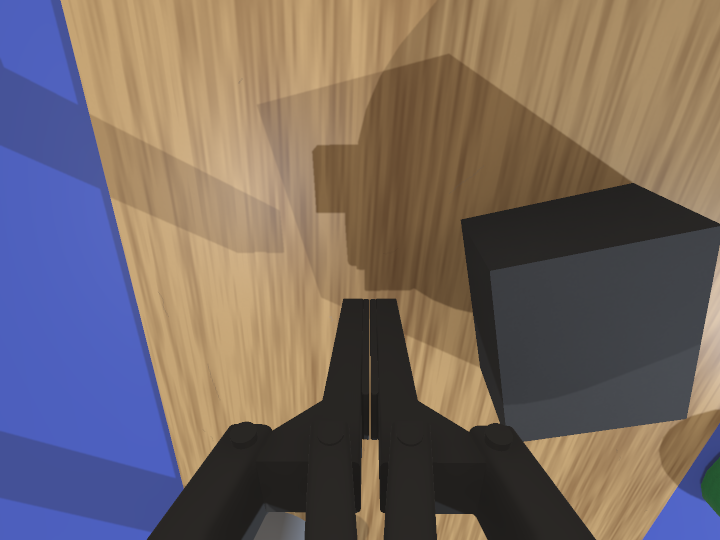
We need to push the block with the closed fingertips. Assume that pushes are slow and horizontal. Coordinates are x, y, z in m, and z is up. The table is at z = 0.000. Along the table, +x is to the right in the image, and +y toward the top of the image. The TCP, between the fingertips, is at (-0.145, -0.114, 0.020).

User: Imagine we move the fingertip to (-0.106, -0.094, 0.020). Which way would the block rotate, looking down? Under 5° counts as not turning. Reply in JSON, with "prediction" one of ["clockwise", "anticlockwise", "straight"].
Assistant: {"prediction": "clockwise"}

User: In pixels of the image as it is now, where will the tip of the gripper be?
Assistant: (518, 258)

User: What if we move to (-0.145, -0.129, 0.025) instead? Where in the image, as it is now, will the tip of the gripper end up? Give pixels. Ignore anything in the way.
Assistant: (369, 367)

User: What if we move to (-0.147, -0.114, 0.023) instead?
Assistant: (361, 324)

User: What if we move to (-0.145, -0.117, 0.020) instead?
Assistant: (369, 325)

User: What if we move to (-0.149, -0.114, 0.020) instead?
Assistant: (355, 319)

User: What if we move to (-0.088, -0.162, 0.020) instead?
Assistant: (534, 436)
